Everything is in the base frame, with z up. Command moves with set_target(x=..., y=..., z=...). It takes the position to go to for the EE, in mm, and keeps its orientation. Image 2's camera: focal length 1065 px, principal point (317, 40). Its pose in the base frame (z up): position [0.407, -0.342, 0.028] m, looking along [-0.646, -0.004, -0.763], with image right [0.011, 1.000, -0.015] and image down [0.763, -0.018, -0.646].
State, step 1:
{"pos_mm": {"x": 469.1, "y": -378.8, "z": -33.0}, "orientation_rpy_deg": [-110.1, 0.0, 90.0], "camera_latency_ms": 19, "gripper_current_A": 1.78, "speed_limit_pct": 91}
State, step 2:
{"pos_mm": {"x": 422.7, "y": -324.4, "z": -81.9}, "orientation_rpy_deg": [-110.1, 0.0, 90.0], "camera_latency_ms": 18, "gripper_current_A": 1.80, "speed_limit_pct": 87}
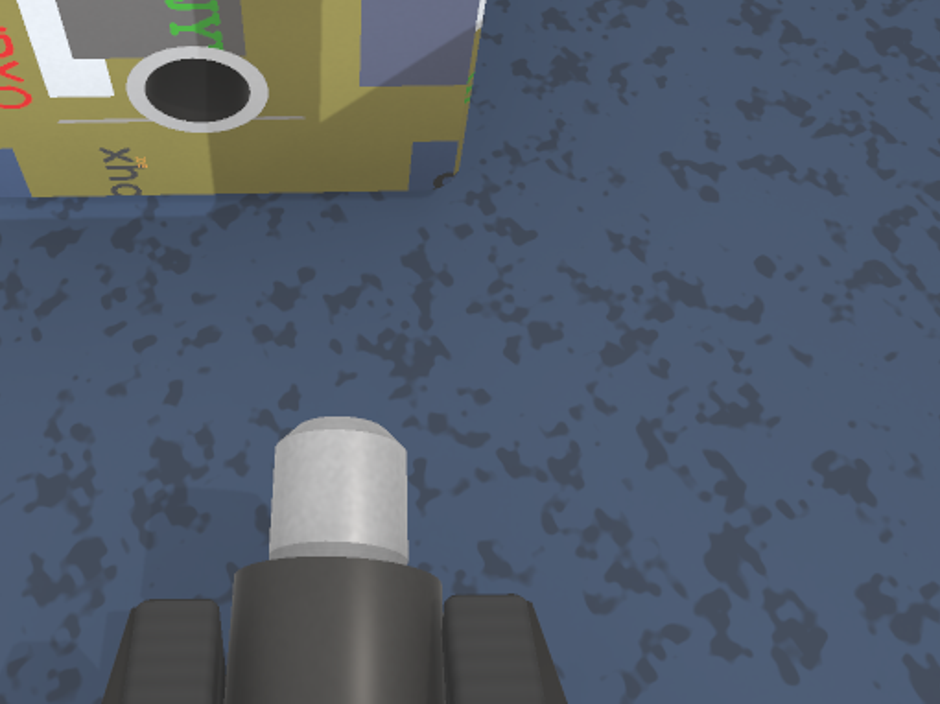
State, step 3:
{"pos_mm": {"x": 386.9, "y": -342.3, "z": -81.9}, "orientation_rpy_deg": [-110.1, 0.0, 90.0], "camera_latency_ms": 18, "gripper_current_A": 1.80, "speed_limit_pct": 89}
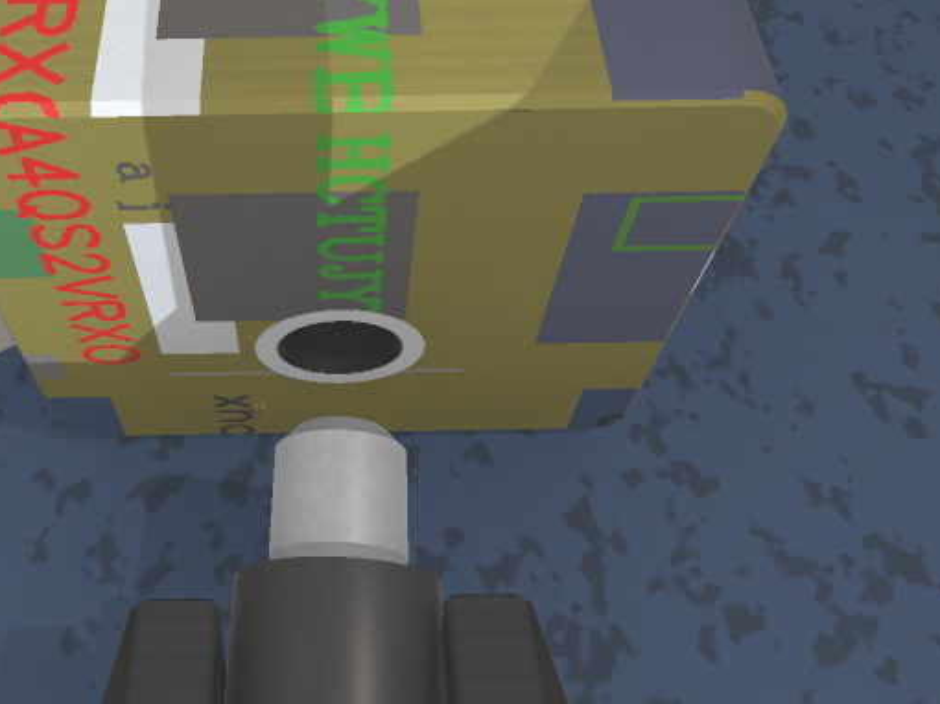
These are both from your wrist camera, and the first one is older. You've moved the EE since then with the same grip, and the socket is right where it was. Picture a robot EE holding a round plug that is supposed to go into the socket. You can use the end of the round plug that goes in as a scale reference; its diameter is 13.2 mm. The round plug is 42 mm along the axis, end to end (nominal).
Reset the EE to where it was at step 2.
set_target(x=422.7, y=-324.4, z=-81.9)
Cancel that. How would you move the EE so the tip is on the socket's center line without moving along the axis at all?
set_target(x=386.9, y=-342.2, z=-84.1)
